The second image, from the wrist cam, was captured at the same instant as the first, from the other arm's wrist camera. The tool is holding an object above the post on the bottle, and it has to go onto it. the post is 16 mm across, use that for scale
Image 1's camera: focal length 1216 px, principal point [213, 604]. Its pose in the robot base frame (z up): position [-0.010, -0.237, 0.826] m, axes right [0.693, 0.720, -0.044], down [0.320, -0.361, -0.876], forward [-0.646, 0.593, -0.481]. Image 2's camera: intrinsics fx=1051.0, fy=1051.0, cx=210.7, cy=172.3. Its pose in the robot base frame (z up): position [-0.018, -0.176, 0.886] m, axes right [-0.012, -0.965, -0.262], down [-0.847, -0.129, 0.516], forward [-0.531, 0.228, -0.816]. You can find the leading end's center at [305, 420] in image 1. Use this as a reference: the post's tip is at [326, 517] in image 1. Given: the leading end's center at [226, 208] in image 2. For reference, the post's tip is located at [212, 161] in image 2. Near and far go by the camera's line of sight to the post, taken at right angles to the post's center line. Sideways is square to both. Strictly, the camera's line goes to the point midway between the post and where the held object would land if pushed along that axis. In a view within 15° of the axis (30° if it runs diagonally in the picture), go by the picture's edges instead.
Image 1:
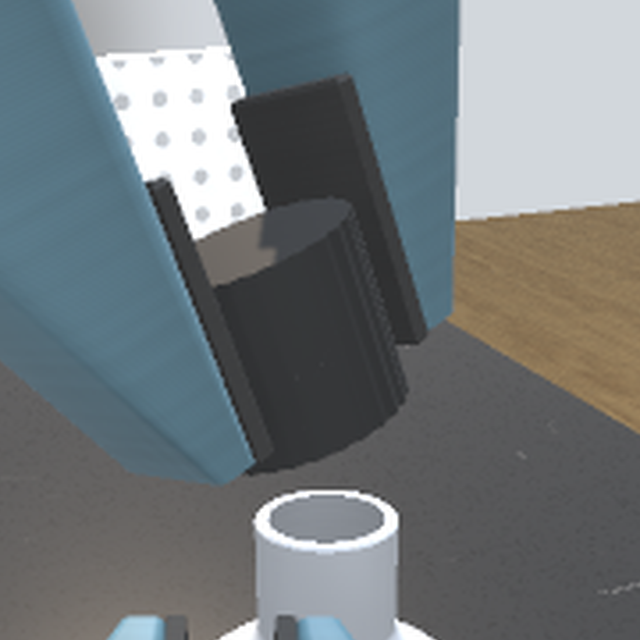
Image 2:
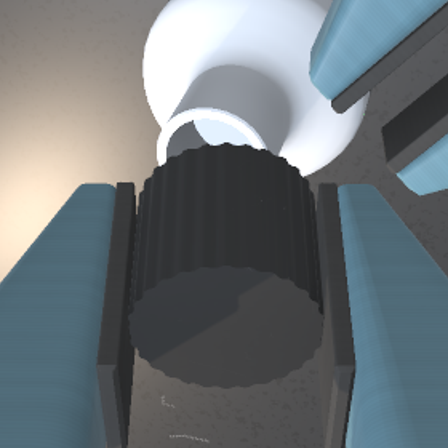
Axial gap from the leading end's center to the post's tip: 13.5 mm
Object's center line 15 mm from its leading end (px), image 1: [256, 283]
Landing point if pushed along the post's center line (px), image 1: [306, 539]
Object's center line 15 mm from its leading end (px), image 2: [226, 303]
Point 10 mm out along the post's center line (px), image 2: [191, 200]
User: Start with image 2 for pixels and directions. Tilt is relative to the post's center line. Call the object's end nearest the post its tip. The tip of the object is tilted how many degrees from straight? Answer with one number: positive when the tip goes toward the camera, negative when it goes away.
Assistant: +6°
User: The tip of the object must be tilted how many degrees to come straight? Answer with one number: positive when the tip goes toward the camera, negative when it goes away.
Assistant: -6°
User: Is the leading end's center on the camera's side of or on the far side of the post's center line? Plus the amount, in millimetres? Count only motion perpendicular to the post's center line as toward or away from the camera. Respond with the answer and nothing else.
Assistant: Camera's side, 4.0 mm
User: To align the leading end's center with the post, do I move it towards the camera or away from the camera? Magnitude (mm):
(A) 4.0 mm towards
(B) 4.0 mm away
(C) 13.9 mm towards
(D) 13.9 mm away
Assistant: B
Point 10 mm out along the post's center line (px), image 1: [326, 433]
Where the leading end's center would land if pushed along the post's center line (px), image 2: [251, 153]
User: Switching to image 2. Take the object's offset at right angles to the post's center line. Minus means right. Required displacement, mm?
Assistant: 4.3 mm
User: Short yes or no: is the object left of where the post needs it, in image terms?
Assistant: No
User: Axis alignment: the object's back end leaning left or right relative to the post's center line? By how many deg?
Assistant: Right, 17 deg
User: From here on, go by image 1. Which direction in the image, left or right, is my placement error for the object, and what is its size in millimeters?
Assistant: Left, 2.2 mm
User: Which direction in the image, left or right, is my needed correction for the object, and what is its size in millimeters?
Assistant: Right, 2.2 mm
